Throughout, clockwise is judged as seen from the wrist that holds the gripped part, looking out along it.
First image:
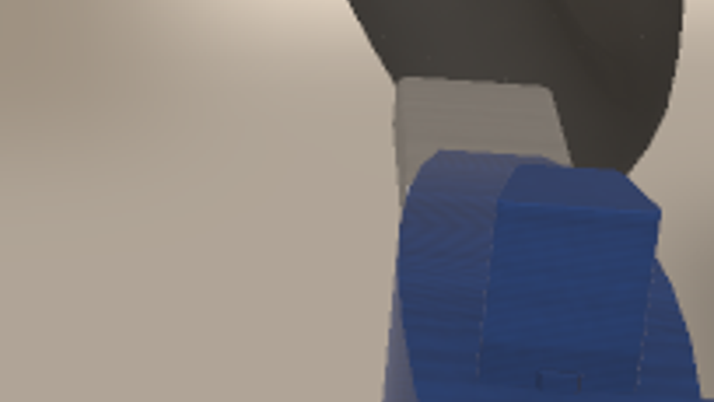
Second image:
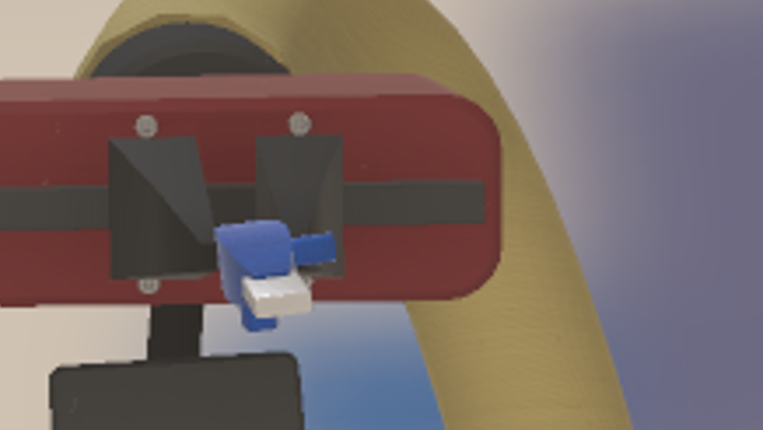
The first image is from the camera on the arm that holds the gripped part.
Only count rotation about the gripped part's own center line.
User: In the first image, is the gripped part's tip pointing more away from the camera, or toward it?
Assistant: away
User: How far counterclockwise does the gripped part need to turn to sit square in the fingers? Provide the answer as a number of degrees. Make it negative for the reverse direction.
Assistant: +7
